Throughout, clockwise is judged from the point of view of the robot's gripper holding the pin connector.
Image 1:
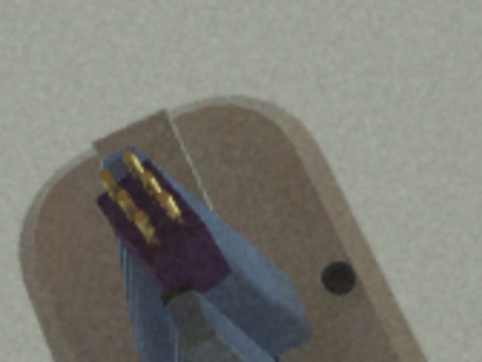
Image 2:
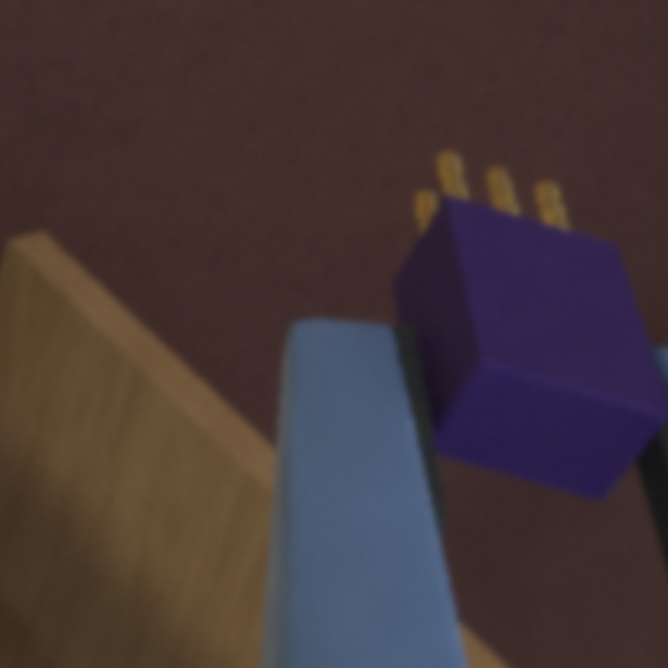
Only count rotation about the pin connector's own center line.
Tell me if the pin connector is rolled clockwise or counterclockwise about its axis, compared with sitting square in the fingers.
Clockwise
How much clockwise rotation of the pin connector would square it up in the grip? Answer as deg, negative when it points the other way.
-15.1
